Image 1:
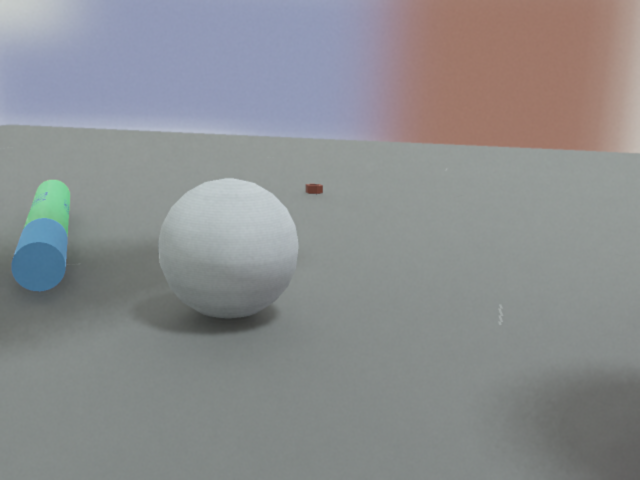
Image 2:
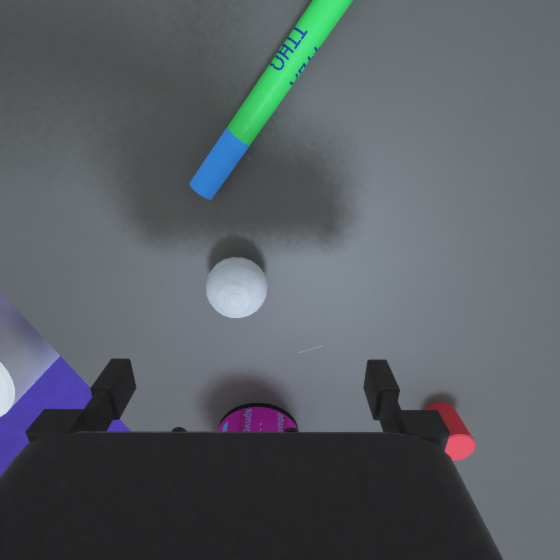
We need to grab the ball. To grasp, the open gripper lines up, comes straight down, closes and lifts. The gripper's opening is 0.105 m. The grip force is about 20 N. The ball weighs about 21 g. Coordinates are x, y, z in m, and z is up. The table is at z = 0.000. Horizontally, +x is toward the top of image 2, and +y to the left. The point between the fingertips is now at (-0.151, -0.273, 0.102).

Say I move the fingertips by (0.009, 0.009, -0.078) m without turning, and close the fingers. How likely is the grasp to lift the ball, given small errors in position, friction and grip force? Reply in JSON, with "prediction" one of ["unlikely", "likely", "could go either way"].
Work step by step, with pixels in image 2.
Open fingertips: (164, 282) and (325, 283)
Their height above the table: 0.024 m
Way in: clear.
The fingers overlap it by 0.016 m from their tips.
Width at the pads: 0.039 m
Once gripped, the pads press on it about 10° from head-on.
Weight: about 21 g
Center of mass: (236, 287), 0.005 m horizontally from the middle of where it's gripped
The pads can hold that.
Answer: {"prediction": "likely"}
